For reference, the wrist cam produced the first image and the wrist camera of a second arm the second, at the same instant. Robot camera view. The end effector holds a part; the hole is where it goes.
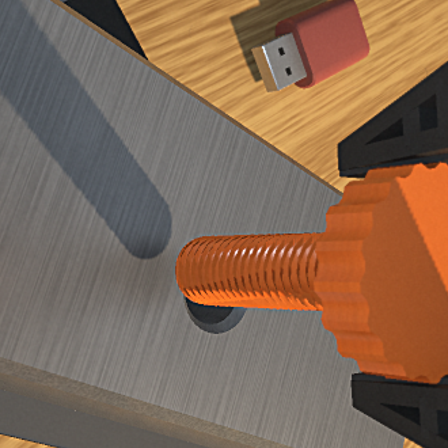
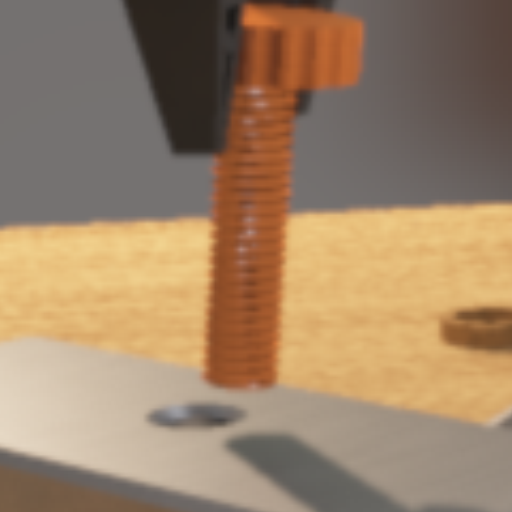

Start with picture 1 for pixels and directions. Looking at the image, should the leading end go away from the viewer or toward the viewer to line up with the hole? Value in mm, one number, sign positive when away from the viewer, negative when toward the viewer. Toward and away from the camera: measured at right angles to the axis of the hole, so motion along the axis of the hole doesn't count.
7.6
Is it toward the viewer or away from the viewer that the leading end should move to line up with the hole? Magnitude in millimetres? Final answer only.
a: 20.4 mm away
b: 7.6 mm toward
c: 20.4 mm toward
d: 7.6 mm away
d
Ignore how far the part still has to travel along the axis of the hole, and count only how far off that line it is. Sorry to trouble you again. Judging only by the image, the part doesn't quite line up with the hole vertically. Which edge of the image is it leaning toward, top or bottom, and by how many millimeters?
Top, 3.0 mm
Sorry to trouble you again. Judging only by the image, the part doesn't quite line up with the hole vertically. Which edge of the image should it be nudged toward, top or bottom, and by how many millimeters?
Bottom, 3.0 mm
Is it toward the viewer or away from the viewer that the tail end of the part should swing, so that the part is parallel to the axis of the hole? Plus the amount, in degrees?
Away, 5 degrees
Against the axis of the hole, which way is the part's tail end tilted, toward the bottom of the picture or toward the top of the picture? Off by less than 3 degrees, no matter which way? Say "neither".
neither
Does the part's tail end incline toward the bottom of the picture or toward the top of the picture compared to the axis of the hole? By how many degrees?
Down, 1 degree
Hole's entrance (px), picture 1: x=217, y=290
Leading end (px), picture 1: x=203, y=270
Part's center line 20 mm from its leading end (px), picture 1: x=292, y=271
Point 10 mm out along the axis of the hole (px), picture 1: x=262, y=291
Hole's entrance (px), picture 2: x=196, y=415
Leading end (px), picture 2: x=239, y=381
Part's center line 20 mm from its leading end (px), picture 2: x=249, y=222
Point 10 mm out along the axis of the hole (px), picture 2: x=193, y=339
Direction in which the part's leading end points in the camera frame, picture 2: [-0.06, 0.95, 0.31]
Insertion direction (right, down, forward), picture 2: [0.03, 0.96, 0.28]
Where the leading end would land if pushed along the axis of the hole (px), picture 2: x=240, y=426
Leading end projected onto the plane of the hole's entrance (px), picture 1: x=178, y=270
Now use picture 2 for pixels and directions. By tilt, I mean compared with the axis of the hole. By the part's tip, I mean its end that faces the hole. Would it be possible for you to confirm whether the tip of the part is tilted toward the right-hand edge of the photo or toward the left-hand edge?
It is tilted toward the left-hand edge.
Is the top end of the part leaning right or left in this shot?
Right.
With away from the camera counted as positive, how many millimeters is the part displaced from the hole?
-6.0 mm
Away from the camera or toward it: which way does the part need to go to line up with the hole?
away
